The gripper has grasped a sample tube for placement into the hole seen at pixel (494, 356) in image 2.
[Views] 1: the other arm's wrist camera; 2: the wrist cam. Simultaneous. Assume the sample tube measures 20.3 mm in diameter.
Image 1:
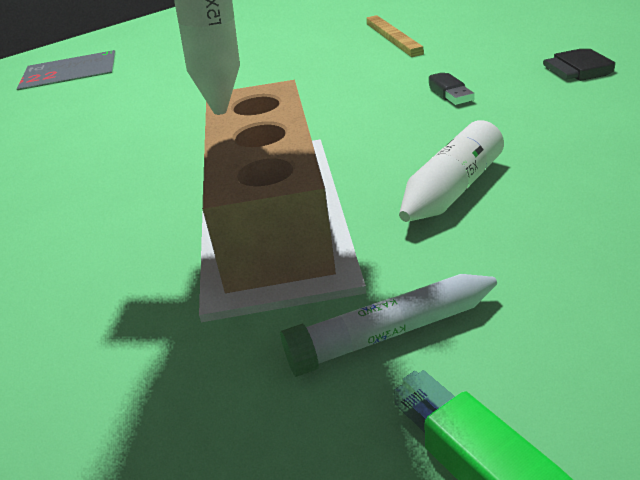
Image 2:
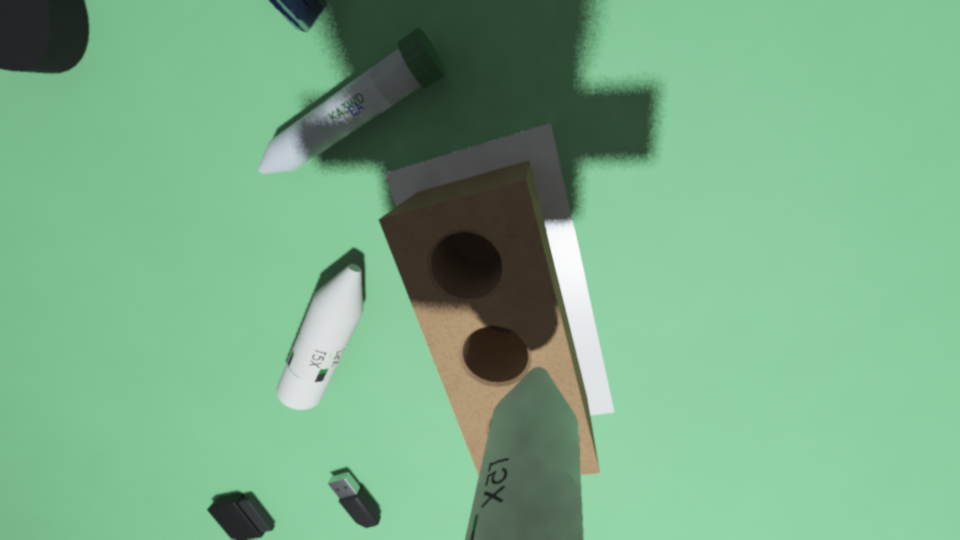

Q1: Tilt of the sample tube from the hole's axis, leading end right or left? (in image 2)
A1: Right
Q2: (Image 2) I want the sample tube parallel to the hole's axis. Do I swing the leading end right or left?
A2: Left
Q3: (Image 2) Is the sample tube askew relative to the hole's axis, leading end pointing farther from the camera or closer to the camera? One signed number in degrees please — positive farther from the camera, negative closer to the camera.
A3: -3
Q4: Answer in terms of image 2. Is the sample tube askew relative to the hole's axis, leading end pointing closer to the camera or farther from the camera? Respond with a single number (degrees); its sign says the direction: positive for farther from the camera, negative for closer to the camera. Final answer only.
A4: -3
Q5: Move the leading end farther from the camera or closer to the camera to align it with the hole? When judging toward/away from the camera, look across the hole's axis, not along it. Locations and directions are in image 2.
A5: Farther
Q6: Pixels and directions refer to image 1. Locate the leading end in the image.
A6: (220, 112)
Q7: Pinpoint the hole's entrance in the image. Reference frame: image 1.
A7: (259, 133)
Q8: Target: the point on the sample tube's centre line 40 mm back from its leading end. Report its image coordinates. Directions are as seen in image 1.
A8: (204, 7)
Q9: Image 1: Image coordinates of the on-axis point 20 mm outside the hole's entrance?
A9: (251, 87)
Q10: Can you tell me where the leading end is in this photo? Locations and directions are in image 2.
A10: (539, 374)
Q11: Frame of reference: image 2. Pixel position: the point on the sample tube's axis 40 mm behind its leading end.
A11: (526, 513)
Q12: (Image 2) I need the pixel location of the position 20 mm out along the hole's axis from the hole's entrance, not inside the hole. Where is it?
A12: (487, 400)
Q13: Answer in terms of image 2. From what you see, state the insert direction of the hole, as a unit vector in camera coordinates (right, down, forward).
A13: [0.14, -0.38, 0.92]
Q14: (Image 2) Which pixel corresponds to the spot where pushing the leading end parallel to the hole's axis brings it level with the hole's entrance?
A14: (539, 350)
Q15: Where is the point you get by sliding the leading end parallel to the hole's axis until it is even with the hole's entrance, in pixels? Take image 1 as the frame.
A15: (226, 139)
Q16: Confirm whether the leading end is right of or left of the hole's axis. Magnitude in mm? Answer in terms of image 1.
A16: Left, 14 mm
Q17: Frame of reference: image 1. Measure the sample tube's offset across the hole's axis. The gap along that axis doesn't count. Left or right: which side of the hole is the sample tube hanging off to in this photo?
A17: left
